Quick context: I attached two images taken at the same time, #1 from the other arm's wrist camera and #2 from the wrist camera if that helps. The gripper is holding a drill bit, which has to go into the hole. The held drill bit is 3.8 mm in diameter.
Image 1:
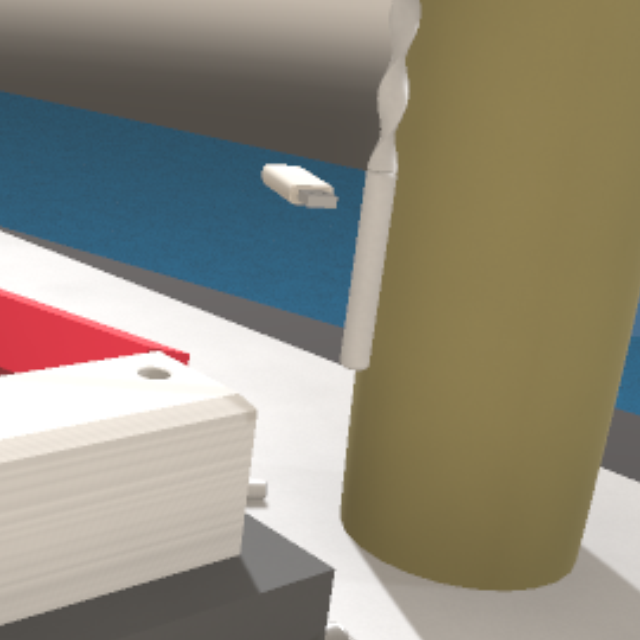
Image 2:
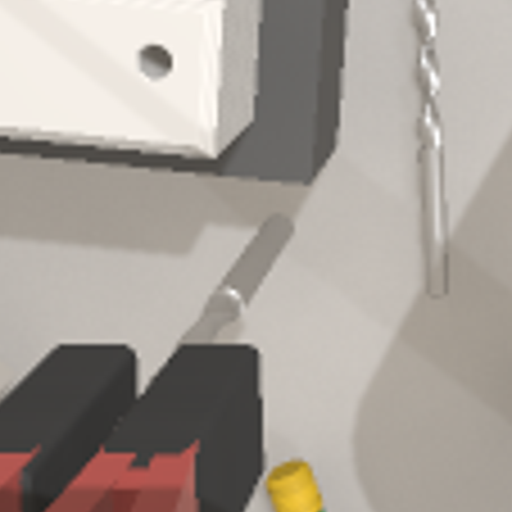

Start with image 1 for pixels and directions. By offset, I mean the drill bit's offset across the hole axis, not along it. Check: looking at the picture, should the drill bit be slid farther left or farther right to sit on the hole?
Farther left
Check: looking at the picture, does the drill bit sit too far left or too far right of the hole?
Too far right
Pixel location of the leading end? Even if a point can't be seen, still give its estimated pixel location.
(353, 366)
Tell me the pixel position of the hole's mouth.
(154, 373)
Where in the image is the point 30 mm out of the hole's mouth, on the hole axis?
(175, 153)
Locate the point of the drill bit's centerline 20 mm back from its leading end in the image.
(375, 219)
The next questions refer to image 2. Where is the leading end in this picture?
(279, 227)
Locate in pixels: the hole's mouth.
(154, 62)
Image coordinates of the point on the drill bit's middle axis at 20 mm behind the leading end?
(240, 284)
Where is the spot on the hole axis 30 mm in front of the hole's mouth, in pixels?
(64, 118)
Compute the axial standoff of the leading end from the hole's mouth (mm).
4.8 mm
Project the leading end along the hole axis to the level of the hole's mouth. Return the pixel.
(287, 215)
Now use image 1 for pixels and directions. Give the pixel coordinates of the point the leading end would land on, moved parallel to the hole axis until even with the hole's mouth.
(348, 400)
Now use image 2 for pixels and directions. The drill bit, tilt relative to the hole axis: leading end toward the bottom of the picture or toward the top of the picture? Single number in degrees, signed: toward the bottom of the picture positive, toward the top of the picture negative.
0
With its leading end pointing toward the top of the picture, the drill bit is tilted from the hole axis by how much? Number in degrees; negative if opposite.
0
